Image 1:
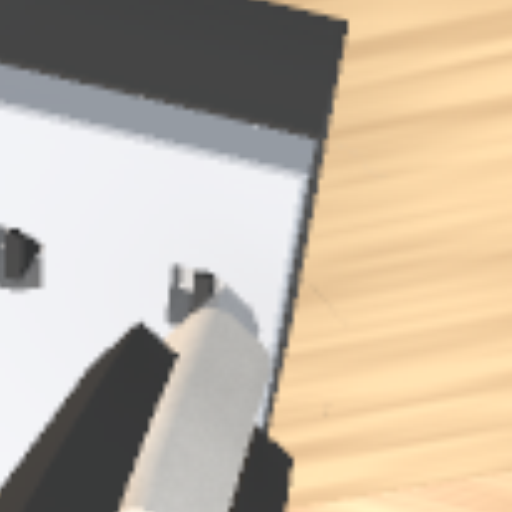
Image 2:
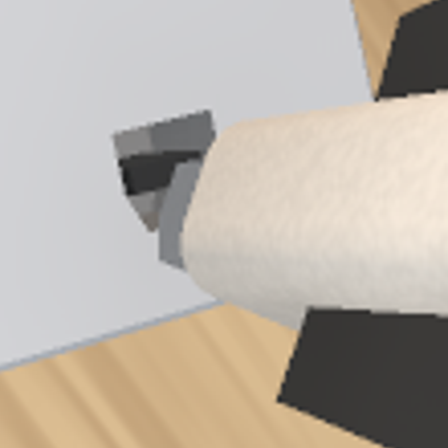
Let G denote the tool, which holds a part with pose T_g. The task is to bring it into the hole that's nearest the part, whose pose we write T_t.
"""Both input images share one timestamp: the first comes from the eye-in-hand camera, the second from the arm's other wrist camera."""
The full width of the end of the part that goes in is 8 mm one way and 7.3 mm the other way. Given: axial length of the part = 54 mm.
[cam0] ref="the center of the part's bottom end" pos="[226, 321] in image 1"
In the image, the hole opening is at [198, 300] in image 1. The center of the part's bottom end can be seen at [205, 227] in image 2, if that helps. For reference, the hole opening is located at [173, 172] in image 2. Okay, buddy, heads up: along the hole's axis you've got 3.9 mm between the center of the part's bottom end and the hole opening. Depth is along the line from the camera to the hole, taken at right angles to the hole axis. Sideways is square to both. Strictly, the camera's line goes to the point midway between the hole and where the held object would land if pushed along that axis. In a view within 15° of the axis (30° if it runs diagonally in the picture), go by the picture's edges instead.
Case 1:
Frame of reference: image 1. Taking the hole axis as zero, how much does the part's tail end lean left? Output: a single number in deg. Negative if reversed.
1.5
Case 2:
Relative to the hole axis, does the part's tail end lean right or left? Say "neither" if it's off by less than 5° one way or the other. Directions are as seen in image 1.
neither
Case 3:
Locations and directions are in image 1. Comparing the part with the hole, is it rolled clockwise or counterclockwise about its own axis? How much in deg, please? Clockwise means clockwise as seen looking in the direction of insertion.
34.6° clockwise
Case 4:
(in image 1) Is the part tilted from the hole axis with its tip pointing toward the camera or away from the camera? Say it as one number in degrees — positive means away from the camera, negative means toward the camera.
-2.0
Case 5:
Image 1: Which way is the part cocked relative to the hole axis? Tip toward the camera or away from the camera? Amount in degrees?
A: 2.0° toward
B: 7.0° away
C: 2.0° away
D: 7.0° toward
A
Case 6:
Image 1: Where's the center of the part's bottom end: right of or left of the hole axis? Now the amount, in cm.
0.4 cm right
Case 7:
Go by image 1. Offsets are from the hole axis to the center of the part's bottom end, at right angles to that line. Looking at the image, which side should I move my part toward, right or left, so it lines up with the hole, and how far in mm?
Left, 4 mm
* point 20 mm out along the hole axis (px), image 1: [174, 366]
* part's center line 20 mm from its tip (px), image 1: [198, 393]
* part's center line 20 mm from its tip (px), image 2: [341, 228]
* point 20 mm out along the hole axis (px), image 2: [308, 169]
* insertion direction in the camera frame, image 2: [-0.24, -0.03, 0.97]
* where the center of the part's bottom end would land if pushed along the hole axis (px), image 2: [182, 226]
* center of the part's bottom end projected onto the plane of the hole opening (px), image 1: [230, 308]
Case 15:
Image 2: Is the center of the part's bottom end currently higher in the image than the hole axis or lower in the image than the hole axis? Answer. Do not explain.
lower
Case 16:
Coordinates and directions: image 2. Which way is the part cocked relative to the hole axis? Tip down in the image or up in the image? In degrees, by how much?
1.3° down
